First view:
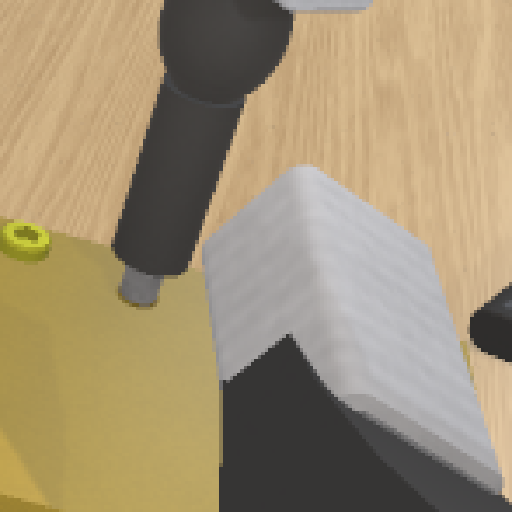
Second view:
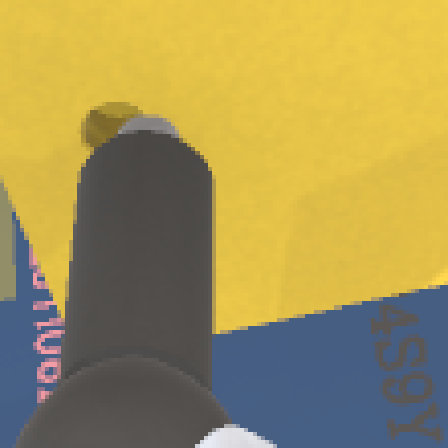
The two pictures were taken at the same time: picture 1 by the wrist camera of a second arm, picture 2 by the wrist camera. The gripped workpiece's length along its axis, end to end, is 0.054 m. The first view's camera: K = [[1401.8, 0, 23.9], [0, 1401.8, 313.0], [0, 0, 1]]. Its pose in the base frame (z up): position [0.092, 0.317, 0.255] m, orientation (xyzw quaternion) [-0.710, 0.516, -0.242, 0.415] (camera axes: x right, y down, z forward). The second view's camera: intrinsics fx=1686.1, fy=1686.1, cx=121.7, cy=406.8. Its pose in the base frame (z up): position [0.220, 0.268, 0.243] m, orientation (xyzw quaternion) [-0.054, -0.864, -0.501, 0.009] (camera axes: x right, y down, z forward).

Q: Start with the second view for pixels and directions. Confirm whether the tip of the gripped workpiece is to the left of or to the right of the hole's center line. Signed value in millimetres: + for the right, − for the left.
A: 2.2
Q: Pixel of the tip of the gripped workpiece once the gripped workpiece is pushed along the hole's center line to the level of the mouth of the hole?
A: (148, 127)
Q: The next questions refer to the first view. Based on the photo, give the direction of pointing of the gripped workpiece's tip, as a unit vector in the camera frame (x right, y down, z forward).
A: [-0.22, 0.81, 0.54]
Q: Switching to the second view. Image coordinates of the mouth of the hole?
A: (116, 132)
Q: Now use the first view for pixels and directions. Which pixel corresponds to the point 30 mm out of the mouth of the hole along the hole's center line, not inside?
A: (211, 63)
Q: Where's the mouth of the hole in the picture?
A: (137, 295)
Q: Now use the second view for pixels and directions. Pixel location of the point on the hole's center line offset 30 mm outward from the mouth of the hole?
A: (107, 436)
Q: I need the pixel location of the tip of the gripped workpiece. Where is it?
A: (148, 141)
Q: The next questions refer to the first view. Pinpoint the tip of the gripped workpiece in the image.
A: (137, 293)
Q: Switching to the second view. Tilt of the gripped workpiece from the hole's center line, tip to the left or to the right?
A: right
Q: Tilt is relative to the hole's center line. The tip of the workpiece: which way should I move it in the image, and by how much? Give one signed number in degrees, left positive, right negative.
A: 2°
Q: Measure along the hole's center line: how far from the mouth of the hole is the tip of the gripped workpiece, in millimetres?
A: 1.7 mm
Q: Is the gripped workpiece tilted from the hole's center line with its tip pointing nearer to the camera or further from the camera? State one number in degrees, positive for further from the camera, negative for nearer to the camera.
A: 0
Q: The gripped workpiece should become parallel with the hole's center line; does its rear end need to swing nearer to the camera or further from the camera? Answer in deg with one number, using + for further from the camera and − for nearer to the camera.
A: 0
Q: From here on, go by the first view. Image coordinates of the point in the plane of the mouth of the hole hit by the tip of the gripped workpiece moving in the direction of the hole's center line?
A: (134, 305)
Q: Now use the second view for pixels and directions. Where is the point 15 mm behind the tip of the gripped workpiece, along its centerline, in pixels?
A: (140, 280)
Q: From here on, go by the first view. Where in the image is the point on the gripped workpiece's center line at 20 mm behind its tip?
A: (187, 139)
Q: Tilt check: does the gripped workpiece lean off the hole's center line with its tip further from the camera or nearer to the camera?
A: nearer
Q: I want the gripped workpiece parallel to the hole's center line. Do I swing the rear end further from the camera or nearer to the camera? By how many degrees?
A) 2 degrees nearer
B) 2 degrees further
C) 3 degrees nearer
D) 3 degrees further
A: A
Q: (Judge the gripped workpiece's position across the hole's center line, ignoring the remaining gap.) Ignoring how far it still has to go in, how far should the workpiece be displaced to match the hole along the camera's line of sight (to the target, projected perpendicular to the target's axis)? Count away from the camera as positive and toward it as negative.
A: +2.3 mm
